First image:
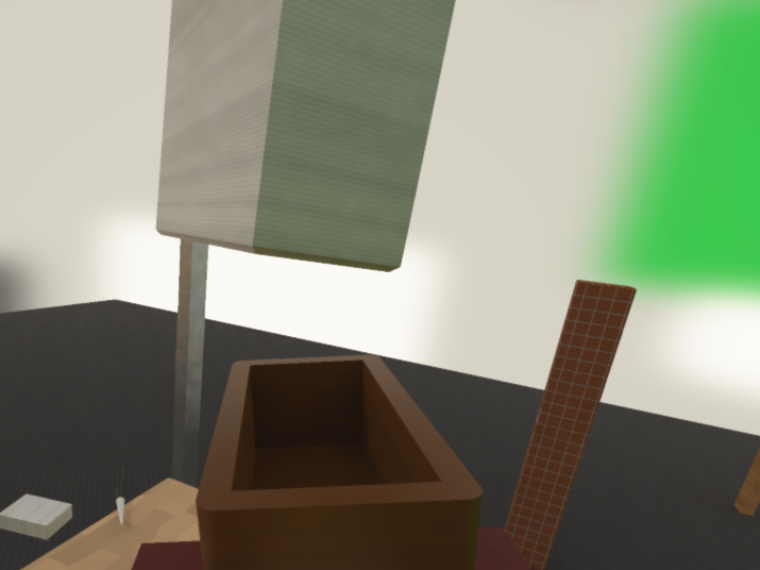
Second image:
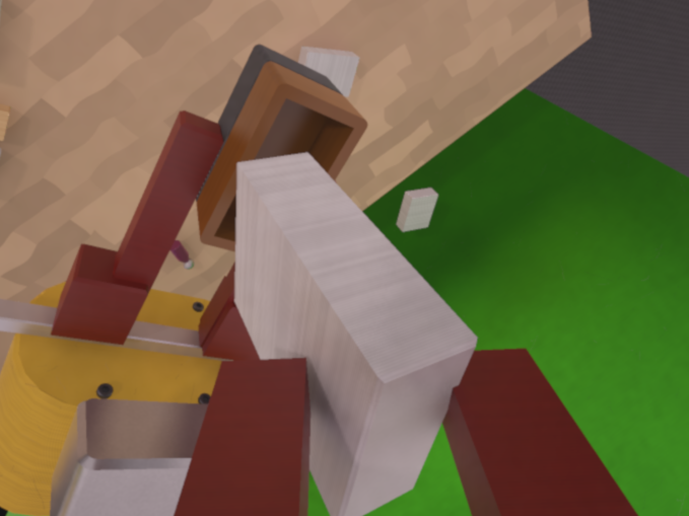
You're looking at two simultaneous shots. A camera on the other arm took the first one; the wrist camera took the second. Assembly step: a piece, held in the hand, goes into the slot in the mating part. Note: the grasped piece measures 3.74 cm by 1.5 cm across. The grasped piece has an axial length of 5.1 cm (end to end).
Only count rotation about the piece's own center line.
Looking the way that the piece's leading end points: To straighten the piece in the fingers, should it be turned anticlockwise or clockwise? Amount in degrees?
anticlockwise, 11°
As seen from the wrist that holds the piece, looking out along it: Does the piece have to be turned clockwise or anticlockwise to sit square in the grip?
anticlockwise
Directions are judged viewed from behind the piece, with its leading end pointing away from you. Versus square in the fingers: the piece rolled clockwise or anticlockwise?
clockwise
